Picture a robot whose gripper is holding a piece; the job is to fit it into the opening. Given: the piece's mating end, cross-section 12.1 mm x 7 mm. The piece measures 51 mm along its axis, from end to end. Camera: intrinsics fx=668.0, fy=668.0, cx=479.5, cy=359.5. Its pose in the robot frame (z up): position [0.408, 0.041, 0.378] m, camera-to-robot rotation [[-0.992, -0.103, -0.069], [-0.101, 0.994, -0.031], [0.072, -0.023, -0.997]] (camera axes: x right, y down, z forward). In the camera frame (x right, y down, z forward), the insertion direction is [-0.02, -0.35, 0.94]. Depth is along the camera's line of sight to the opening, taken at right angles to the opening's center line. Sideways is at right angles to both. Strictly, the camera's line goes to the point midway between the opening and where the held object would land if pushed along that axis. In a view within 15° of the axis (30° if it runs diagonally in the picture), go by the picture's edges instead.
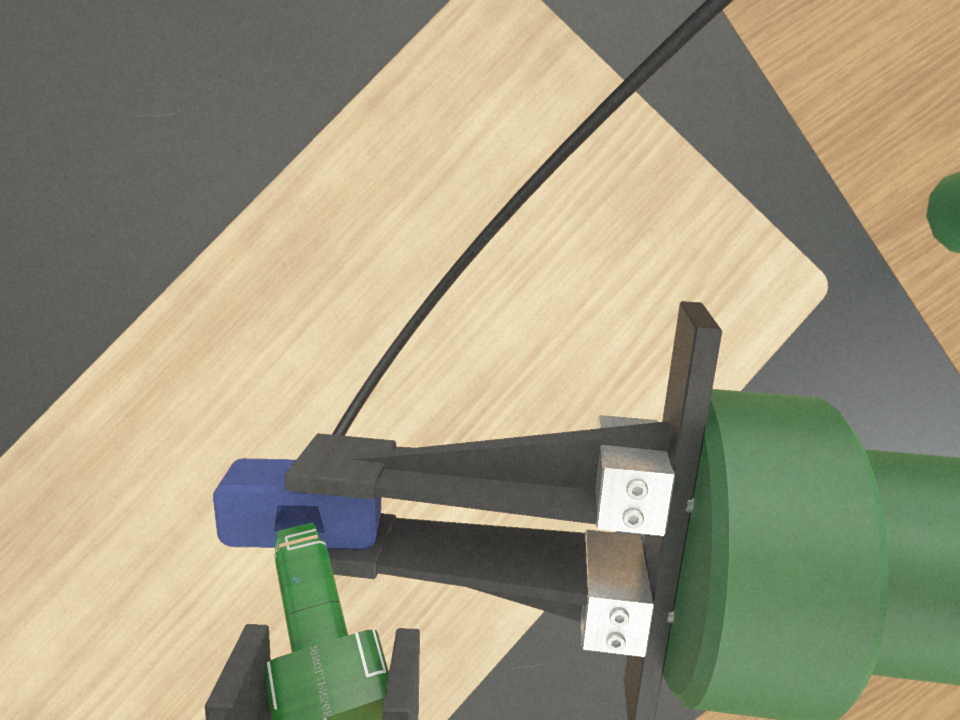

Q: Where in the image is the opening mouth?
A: (298, 519)
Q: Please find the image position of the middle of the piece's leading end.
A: (296, 533)
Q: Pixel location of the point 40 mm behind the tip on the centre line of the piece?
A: (328, 680)
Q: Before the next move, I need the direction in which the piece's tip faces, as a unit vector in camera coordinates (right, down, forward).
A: [-0.36, -0.66, 0.66]
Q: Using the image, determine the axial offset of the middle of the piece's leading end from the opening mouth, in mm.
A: 3 mm
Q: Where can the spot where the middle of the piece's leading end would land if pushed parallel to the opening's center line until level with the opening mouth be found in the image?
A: (299, 526)
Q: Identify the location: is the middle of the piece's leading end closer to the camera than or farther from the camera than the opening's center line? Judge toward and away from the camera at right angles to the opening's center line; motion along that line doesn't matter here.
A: Farther
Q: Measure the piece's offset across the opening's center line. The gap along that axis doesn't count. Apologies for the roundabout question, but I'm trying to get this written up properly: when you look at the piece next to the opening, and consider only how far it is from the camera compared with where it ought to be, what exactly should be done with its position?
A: Move it closer to the camera
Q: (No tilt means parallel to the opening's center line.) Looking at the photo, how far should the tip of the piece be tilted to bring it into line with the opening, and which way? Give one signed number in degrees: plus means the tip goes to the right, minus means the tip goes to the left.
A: 28°
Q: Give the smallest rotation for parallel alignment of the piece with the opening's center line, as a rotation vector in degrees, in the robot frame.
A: [21, 21, -9]
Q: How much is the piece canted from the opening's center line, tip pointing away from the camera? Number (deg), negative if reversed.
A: -15
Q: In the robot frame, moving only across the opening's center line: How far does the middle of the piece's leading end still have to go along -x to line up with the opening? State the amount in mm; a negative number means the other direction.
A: 0
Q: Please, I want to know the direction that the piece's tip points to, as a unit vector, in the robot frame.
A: [0.38, -0.64, -0.67]
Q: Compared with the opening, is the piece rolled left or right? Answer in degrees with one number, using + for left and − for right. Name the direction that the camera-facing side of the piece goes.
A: 0
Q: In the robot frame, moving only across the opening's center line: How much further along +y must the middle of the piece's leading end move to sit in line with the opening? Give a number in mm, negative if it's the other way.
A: -2
